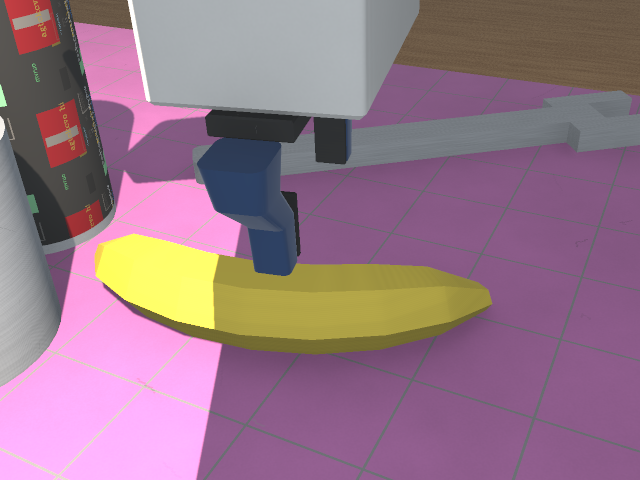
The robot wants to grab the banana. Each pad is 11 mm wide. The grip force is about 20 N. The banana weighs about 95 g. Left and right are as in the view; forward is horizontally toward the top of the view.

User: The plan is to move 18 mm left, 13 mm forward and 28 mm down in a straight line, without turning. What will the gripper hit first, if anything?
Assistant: Nothing
